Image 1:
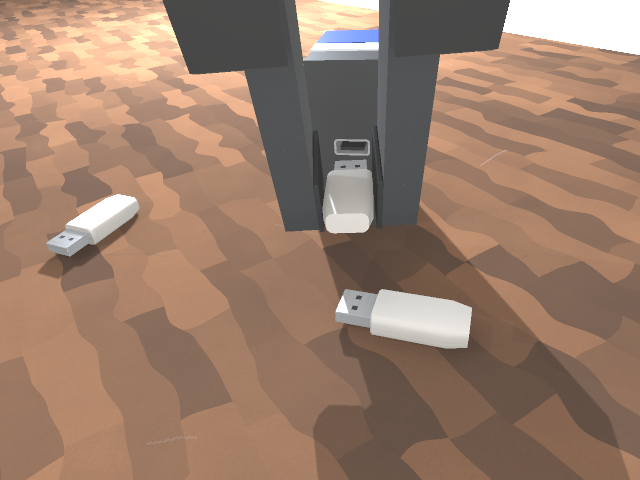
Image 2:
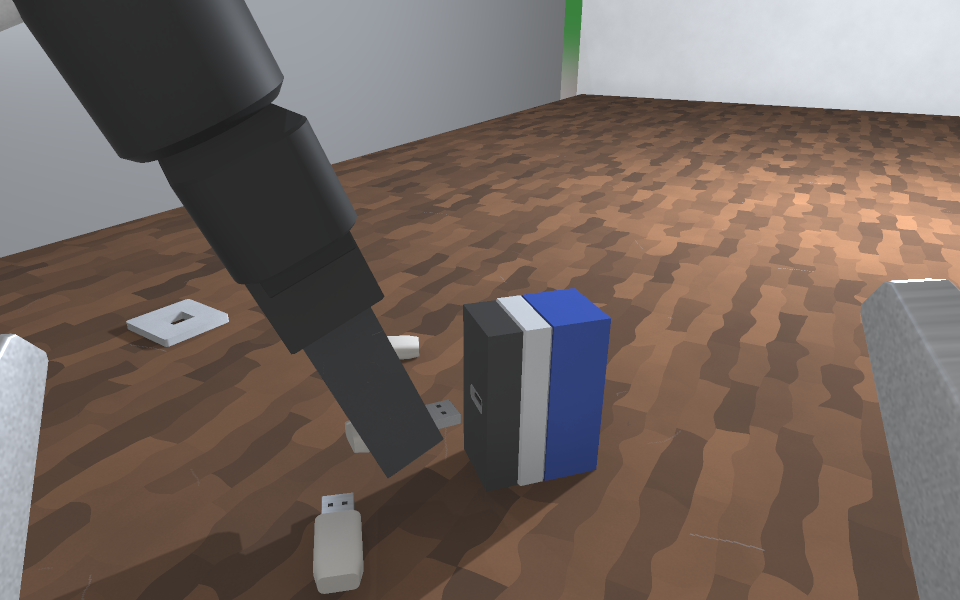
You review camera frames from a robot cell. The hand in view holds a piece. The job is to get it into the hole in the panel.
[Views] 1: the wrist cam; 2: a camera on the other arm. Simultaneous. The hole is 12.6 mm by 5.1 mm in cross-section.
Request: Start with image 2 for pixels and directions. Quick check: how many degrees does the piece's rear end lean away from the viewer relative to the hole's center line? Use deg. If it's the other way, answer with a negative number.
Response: -5
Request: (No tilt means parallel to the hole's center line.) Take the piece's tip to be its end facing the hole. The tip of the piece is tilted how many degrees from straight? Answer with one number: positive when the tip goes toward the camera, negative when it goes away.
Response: -5°
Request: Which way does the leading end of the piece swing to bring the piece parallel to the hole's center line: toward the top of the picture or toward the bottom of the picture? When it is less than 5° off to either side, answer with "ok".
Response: ok
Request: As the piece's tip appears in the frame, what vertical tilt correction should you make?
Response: Tip tilted down
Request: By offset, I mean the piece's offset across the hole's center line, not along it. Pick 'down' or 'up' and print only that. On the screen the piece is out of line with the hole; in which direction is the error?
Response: down
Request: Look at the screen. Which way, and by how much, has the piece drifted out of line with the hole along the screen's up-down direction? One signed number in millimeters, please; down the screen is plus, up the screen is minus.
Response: +3 mm
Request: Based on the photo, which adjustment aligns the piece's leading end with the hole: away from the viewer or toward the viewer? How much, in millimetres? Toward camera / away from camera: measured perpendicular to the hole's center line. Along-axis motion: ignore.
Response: toward, 1 mm
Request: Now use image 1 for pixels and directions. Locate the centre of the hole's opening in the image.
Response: [352, 147]
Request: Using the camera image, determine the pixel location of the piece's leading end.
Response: [351, 165]
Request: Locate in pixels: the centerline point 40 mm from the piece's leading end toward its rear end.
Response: [347, 220]
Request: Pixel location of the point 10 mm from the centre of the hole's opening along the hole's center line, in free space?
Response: [348, 158]
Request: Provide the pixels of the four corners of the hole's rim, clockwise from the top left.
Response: [336, 140], [368, 141], [368, 153], [336, 153]
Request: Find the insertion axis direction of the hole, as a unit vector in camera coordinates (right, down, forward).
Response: [0.19, -0.56, 0.81]
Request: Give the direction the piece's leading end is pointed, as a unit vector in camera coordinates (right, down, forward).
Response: [0.08, -0.56, 0.82]
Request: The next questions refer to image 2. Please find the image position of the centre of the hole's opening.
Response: [476, 398]
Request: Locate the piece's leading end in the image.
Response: [454, 411]
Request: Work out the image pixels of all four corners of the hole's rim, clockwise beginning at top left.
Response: [471, 385], [481, 401], [481, 412], [471, 396]
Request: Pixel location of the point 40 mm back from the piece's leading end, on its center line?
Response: [354, 436]
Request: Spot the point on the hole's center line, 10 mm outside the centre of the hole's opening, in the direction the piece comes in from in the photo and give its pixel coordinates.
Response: [451, 402]
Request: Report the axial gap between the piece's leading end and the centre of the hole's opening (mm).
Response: 9 mm
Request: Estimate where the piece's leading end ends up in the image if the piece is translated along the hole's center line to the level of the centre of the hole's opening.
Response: [476, 407]
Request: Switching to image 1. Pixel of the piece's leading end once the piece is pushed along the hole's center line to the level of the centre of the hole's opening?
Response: [354, 155]
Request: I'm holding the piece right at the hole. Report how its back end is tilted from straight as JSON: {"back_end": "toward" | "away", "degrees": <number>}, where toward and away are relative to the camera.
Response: {"back_end": "toward", "degrees": 2}
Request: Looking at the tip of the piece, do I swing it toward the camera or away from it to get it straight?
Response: Toward
